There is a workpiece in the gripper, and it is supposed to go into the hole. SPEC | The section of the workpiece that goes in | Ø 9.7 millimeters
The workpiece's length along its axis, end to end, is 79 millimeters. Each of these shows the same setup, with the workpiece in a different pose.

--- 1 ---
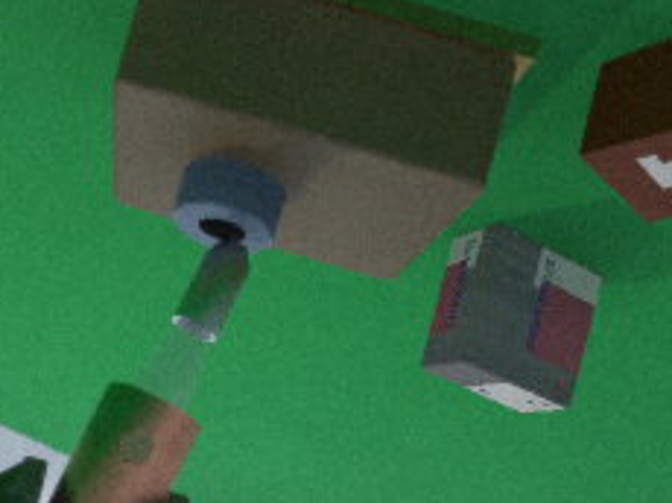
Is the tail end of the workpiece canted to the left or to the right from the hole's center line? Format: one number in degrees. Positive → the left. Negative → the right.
11

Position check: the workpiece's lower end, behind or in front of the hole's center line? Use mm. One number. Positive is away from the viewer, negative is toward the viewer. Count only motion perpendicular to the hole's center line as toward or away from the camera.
1

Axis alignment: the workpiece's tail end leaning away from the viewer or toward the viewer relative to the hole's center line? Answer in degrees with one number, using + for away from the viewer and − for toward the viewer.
-1
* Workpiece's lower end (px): [235, 246]
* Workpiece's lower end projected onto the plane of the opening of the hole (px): [238, 236]

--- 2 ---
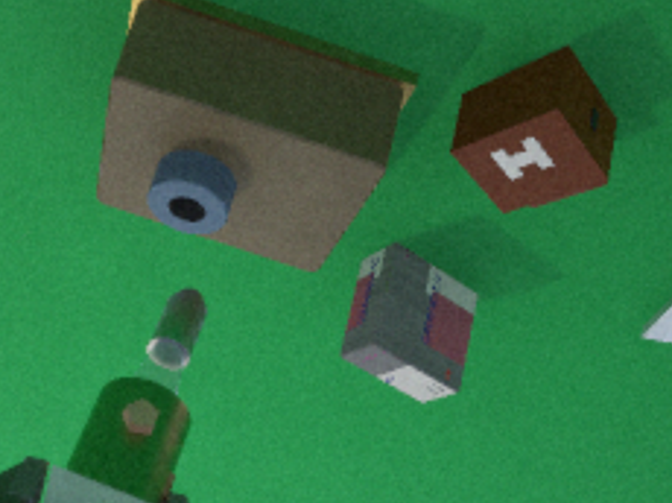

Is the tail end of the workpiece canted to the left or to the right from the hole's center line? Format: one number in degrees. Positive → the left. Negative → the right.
5

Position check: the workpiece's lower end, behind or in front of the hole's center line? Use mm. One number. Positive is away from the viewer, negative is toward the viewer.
-9

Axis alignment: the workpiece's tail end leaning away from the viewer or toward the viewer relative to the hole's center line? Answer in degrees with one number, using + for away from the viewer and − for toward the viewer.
-17
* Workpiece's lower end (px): [191, 297]
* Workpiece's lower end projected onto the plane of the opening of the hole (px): [221, 196]

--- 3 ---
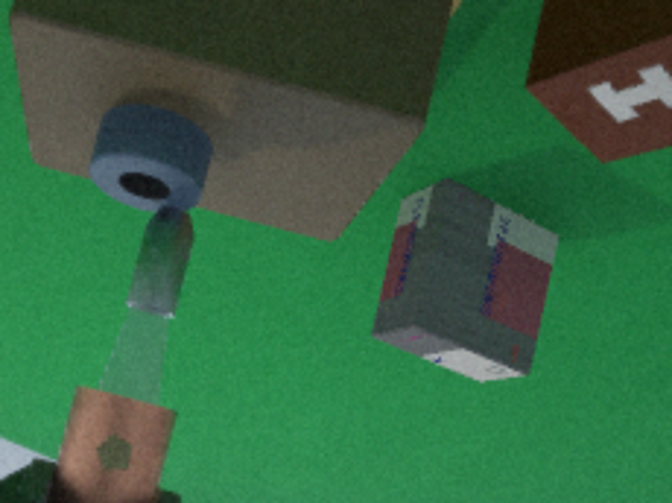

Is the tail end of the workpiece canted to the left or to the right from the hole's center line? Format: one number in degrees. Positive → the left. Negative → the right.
0

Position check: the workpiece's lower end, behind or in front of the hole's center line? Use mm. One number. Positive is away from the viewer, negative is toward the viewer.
6

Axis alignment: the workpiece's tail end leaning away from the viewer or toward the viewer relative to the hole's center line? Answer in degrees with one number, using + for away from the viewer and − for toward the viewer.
9
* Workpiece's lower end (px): [175, 211]
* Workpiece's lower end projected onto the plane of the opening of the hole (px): [176, 208]

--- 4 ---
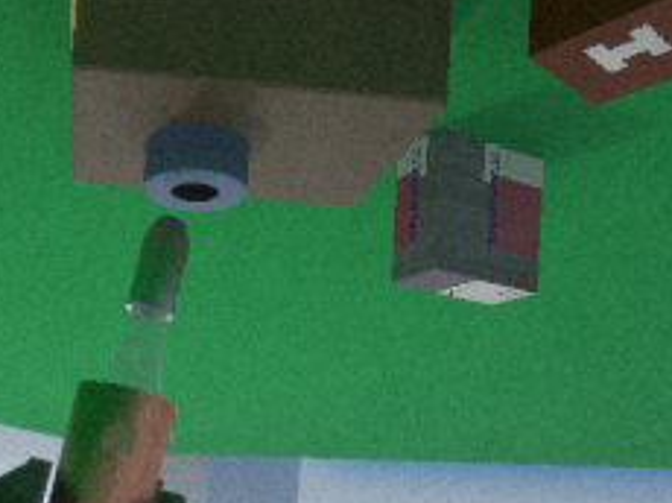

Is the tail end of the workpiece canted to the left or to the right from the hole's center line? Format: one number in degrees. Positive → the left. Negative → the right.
10

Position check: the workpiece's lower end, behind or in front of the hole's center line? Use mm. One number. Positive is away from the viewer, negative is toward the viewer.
-2

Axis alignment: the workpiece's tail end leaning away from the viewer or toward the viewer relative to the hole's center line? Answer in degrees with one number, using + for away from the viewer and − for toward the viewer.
-3
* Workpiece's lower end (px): [172, 222]
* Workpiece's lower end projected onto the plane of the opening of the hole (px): [174, 188]

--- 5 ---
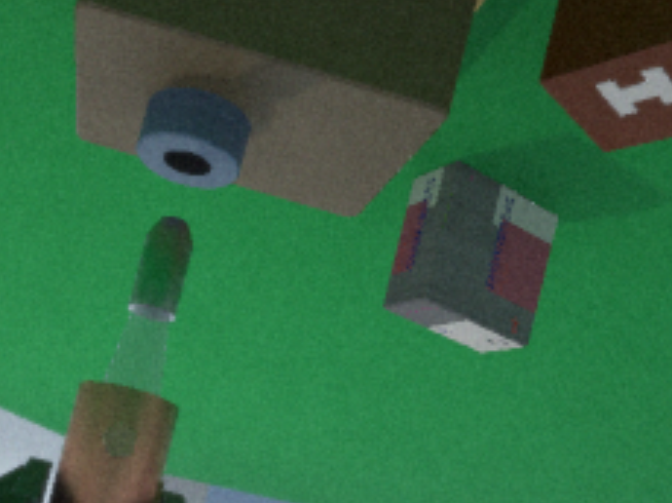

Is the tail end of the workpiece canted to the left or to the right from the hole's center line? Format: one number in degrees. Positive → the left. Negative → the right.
0

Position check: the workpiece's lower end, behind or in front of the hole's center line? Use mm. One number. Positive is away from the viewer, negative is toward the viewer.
2

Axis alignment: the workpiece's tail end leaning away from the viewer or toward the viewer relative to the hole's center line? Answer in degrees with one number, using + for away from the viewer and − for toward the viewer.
-1
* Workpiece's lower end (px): [174, 222]
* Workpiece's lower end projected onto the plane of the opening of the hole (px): [189, 168]

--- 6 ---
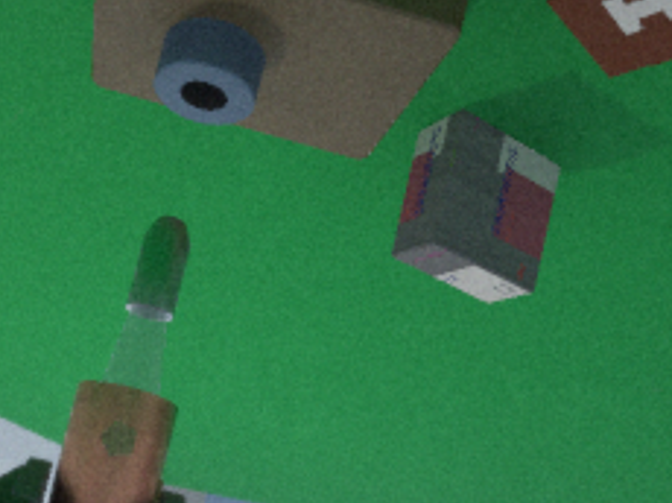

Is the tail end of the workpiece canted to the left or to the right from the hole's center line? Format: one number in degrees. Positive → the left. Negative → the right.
0

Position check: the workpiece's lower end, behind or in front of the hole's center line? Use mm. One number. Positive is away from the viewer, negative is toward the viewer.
0

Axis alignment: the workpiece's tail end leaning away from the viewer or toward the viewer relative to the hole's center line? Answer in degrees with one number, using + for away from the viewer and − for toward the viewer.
0
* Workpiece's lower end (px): [172, 222]
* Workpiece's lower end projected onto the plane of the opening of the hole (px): [203, 96]

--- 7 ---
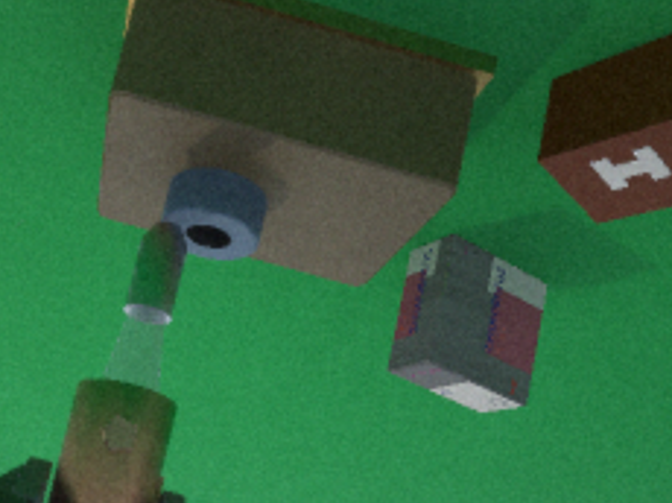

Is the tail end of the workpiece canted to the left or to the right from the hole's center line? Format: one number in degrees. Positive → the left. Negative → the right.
0

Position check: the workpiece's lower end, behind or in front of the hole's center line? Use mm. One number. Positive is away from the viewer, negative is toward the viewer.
-4

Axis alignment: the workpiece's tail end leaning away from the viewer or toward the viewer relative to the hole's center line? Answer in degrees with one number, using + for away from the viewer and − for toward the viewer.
0
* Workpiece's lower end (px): [168, 228]
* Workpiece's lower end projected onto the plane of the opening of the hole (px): [170, 219]

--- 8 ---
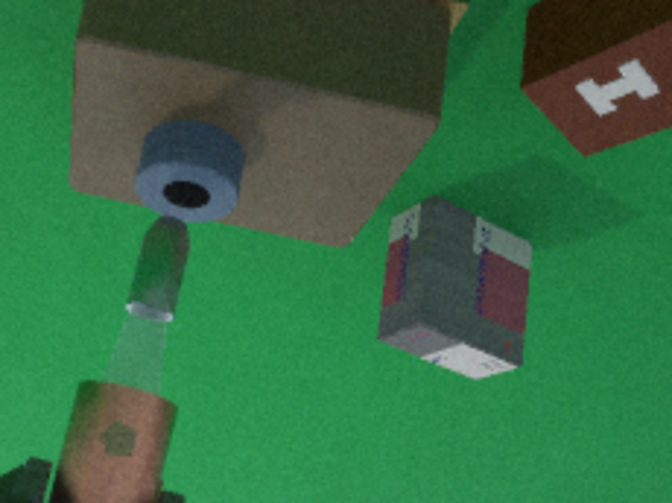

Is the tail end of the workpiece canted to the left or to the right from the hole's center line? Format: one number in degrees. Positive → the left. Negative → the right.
4

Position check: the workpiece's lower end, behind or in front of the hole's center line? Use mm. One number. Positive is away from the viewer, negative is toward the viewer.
0

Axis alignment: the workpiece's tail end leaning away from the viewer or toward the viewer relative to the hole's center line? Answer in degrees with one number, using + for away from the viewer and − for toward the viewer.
7
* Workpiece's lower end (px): [172, 222]
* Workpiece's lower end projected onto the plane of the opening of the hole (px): [177, 192]
